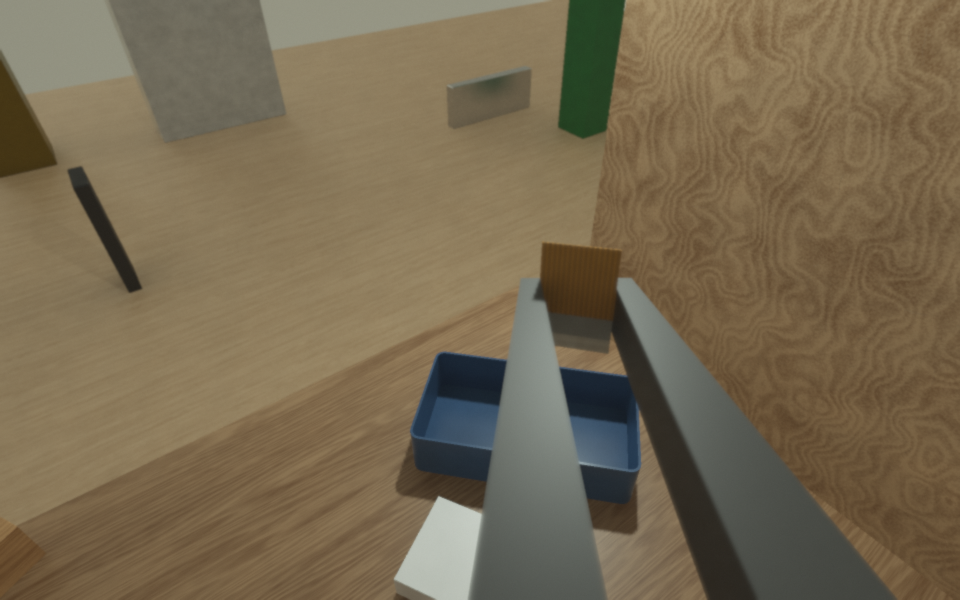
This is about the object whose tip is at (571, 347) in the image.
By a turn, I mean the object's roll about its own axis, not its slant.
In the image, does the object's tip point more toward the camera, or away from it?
away
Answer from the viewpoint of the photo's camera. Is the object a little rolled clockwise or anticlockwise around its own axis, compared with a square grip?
clockwise
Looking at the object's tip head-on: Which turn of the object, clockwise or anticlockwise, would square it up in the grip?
clockwise
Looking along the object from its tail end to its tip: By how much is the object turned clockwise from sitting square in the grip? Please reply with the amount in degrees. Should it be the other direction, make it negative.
16
